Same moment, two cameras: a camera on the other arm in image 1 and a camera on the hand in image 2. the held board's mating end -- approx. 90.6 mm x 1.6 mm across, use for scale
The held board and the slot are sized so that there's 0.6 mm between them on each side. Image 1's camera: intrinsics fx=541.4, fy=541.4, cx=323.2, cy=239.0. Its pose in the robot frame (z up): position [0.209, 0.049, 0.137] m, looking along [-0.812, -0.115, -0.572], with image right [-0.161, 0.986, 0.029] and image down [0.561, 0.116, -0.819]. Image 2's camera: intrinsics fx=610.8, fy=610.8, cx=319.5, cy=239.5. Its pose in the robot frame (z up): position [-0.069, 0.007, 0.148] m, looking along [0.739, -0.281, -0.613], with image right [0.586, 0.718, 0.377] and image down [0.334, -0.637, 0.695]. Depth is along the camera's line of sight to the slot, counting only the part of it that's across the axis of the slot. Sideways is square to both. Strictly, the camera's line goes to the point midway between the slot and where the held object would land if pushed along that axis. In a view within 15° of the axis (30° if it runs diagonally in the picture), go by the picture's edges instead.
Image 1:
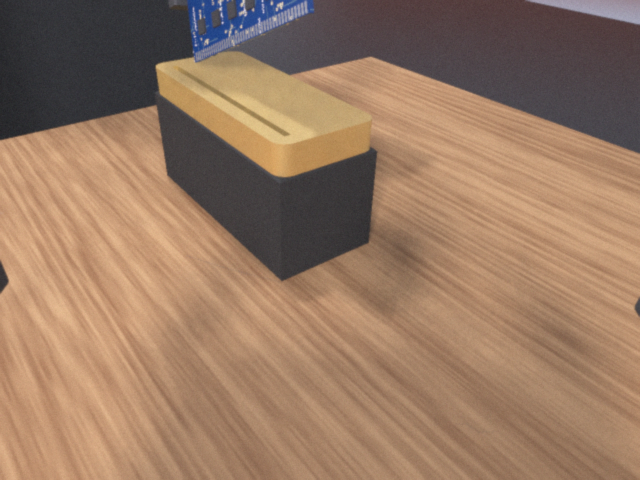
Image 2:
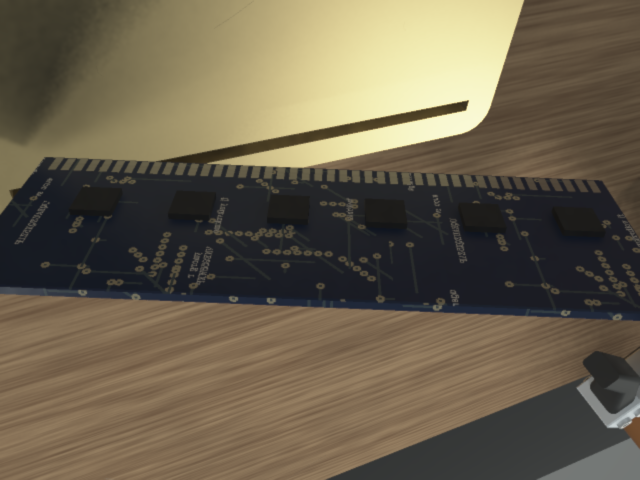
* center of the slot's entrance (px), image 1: (223, 96)
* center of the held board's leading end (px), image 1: (244, 42)
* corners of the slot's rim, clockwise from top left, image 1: (172, 67), (178, 66), (289, 133), (282, 135)
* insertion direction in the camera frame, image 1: [-0.03, 0.82, 0.57]
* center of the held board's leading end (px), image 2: (323, 172)
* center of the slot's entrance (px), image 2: (266, 145)
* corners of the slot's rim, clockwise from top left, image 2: (15, 188), (465, 100), (462, 111), (20, 201)
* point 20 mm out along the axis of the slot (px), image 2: (303, 214)
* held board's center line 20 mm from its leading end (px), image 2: (319, 247)
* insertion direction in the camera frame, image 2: [-0.38, -0.69, 0.61]
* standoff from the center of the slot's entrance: 20 mm
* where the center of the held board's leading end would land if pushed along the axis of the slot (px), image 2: (280, 102)
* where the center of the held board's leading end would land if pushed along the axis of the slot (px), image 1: (247, 93)
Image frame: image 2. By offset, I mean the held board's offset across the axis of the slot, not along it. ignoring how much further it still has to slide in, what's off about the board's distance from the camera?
it's too close
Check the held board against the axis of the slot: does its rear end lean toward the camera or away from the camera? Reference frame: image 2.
toward
